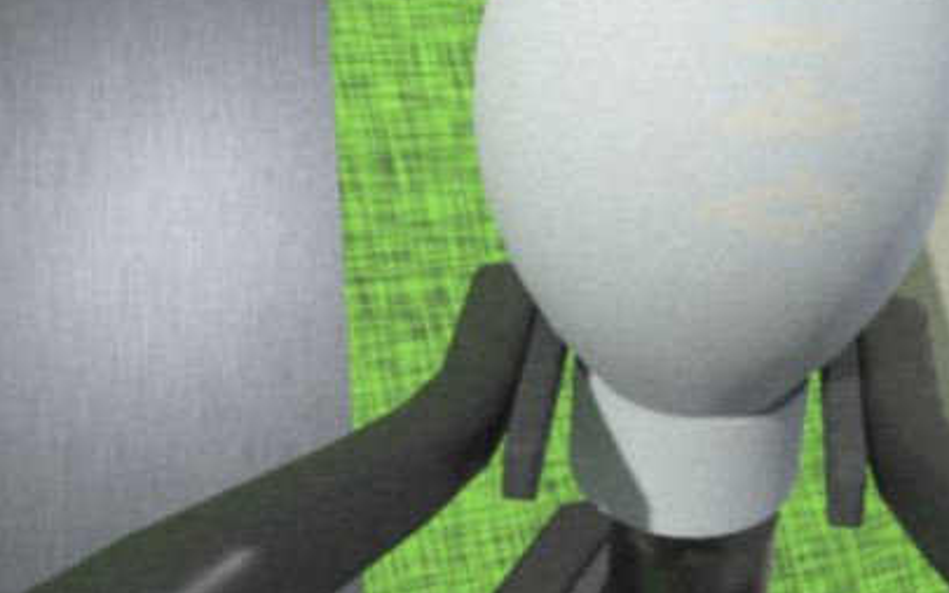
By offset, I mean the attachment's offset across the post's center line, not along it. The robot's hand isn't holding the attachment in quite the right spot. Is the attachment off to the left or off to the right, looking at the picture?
It's off to the left.

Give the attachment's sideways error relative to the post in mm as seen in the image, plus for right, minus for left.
-1.3 mm

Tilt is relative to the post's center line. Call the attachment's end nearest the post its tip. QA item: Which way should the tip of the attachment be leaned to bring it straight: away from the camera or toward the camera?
The tip should be leaned 8° away from the camera.

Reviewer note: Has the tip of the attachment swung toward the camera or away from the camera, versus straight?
The tip has swung 8° toward the camera.

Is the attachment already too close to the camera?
Yes
